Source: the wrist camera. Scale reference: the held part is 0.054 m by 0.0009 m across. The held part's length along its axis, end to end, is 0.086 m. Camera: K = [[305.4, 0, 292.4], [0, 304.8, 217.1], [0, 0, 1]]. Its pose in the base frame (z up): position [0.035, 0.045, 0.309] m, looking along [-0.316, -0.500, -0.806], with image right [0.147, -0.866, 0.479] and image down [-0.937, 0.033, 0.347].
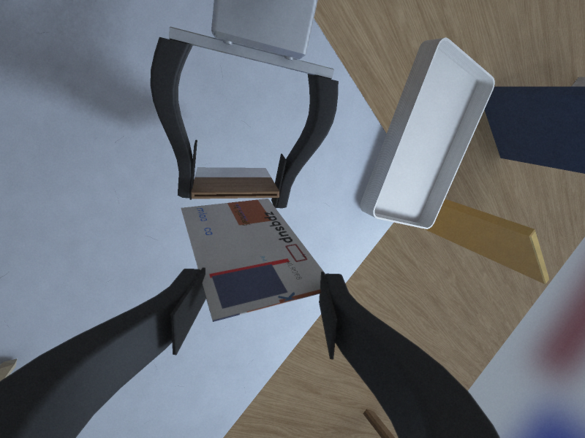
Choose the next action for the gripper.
Tilt the held part's rear end 12° to the left and 10° toward the viewer, pivoting on its leading end. Shift the held part 7 mm to the right and 1 mm away from the viewer. Then push it straight in.

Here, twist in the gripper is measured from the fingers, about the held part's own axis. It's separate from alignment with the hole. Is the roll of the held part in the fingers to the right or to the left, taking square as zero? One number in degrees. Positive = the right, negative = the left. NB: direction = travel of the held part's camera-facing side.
4

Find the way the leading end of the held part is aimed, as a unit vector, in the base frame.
[0.18, -0.04, -0.98]

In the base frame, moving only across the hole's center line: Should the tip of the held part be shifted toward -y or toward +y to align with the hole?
-y

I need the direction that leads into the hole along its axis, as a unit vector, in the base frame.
[0.05, -0.27, -0.96]
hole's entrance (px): (236, 195)
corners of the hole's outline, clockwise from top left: (195, 194), (275, 193), (275, 195), (195, 196)
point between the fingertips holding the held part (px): (263, 285)
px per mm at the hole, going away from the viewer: 1.4
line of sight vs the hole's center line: 19°
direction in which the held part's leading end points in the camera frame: [-0.41, -0.51, 0.75]
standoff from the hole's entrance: 15 mm
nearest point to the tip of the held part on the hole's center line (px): (238, 203)
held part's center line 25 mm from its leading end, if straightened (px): (228, 219)
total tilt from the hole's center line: 15°
